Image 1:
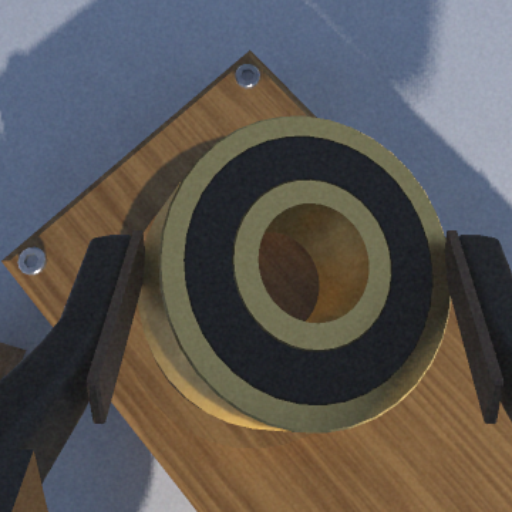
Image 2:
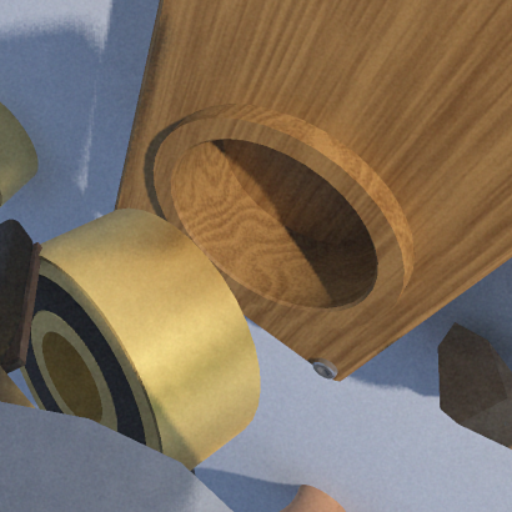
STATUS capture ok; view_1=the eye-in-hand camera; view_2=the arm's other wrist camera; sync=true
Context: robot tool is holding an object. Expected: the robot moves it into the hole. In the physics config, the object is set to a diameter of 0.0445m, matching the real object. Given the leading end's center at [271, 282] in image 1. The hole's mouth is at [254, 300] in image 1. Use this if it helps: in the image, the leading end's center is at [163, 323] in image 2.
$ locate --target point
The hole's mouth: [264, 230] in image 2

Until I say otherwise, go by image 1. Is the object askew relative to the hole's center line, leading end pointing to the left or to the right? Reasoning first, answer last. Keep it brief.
Leading end at [271, 282]
20 mm back along its center line: [313, 262]
If it were straight, that would be at [267, 271]
The difference has a component of 45.7 px to the right
At about 7.01 px/mm, that's 45.7 / 7.01 = 6.5 mm
Its rear end leans asin(6.5 / 20) = 19° that way, so its leading end points to the left
So: Left
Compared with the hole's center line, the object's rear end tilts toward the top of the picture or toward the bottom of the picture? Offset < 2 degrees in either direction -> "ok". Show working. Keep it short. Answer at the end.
Leading end at [271, 282]
20 mm back along its center line: [313, 262]
If it were straight, that would be at [267, 271]
The difference has a component of 10.1 px toward the top of the picture
At about 7.19 px/mm, that's 10.1 / 7.19 = 1.4 mm
Its rear end leans asin(1.4 / 20) = 4° that way, so its leading end points toward the bottom of the picture
So: Up
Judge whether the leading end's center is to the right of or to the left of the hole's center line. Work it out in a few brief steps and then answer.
Leading end at [271, 282], hole at [254, 300]
Gap along the axis ≈ 30.9 mm
Pushed straight in, it lands at [276, 294]
Its miss has a component of 21.6 px to the right
Scale that way ≈ 4.85 px/mm
Offset = 21.6 / 4.85 = 4.5 mm
So: Right
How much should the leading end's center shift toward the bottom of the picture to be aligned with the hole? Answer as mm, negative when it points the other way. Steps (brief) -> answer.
Leading end at [271, 282], hole at [254, 300]
Gap along the axis ≈ 30.9 mm
Pushed straight in, it lands at [276, 294]
Its miss has a component of 5.5 px toward the top of the picture
Scale that way ≈ 5.03 px/mm
Offset = 5.5 / 5.03 = 1.1 mm
So: +1.1
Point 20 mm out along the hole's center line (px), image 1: [248, 293]
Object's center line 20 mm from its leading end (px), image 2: [73, 376]
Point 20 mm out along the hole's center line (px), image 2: [211, 299]
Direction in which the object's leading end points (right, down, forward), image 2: [0.79, -0.35, 0.50]
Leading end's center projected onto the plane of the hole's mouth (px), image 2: [251, 214]
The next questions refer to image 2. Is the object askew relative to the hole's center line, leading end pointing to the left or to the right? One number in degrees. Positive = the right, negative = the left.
+17
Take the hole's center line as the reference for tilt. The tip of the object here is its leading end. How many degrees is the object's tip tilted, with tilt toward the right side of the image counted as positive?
17°
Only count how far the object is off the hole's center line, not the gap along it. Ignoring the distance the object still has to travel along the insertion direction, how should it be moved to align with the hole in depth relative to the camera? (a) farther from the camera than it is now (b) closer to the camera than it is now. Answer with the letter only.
a
